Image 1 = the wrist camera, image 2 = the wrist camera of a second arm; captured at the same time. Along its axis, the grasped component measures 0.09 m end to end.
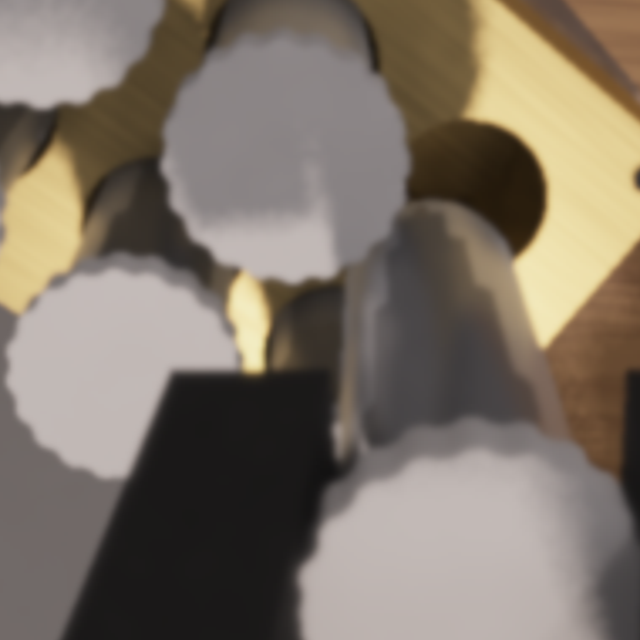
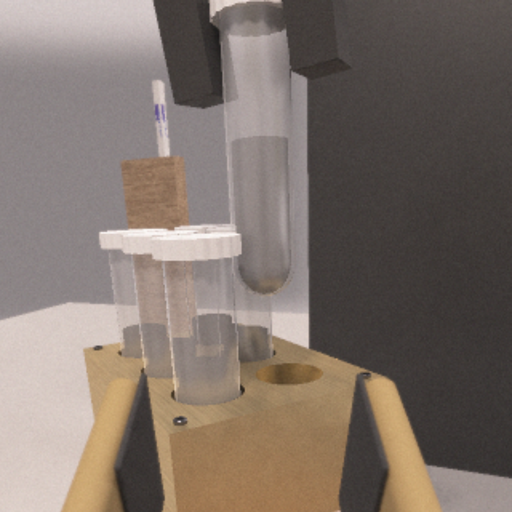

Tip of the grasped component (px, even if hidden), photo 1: (428, 264)
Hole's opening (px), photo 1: (468, 200)
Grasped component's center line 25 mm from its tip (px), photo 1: (437, 327)
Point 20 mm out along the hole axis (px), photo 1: (482, 245)
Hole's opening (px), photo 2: (288, 373)
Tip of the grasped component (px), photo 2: (265, 295)
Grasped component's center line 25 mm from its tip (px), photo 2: (262, 220)
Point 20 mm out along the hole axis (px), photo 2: (287, 318)
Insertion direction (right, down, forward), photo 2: [0.04, 0.95, 0.32]
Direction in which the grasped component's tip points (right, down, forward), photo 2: [0.05, 0.97, 0.26]
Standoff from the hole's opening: 27.8 mm
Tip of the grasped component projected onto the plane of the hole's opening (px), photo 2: (268, 371)
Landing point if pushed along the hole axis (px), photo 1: (415, 199)
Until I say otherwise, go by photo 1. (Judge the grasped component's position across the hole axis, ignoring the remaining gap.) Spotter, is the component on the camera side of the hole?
Yes
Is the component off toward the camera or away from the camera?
toward the camera
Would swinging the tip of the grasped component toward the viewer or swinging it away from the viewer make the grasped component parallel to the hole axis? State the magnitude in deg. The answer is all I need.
4° toward
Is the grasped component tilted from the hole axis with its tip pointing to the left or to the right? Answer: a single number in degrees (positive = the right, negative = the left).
1
